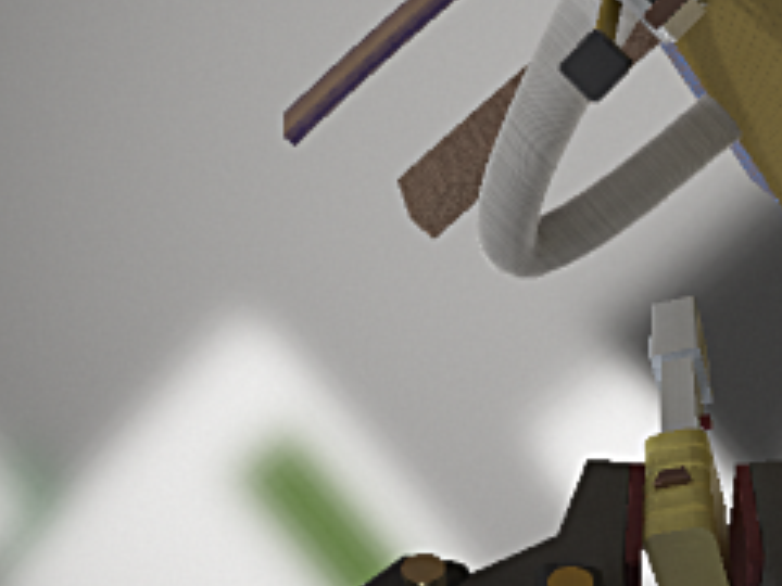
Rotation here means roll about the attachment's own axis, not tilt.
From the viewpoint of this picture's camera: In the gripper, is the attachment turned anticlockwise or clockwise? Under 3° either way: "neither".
Anticlockwise

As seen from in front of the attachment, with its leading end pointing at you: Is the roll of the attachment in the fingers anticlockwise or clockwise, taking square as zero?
Clockwise

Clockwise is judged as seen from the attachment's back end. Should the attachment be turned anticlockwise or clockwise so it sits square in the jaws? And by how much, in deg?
15° clockwise
